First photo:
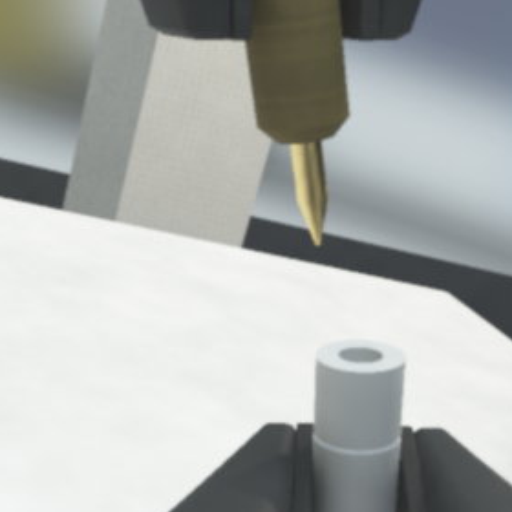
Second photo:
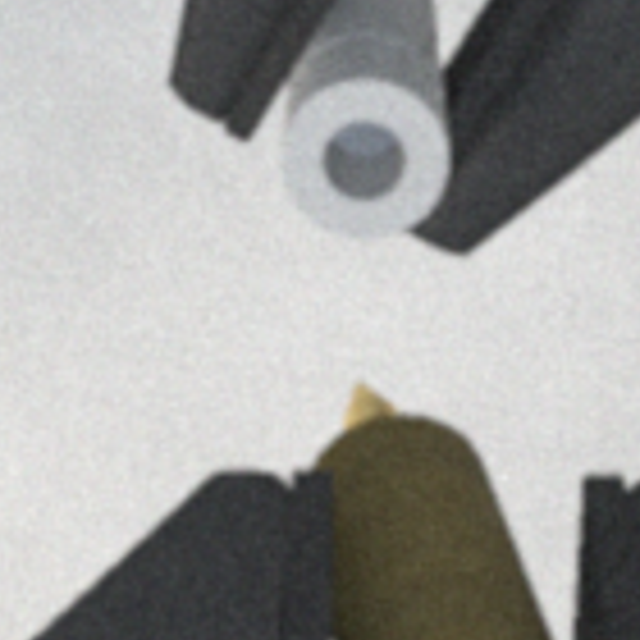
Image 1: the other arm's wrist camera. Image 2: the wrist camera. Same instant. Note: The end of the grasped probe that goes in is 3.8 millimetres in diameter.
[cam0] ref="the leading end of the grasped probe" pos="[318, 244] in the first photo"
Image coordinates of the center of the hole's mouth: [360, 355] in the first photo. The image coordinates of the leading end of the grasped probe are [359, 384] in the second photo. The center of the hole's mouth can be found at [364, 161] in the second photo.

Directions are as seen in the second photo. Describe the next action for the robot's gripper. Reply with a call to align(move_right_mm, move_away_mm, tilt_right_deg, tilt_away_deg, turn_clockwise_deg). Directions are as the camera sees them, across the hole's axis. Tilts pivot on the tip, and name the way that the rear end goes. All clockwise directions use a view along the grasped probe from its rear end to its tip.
align(0.1, -11.3, -8, -2, 0)
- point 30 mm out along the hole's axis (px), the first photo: [372, 100]
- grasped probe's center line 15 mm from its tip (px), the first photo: [303, 124]
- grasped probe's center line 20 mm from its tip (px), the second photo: [407, 536]
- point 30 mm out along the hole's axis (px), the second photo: [362, 337]
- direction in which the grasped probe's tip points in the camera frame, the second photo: [-0.14, -0.46, 0.87]
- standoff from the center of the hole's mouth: 11.2 mm
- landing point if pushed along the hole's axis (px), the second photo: [360, 317]
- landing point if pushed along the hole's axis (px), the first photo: [316, 327]
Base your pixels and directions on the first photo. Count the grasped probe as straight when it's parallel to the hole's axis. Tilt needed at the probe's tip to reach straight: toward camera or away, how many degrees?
Toward, 3°
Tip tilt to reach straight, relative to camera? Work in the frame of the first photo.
3° toward the camera.
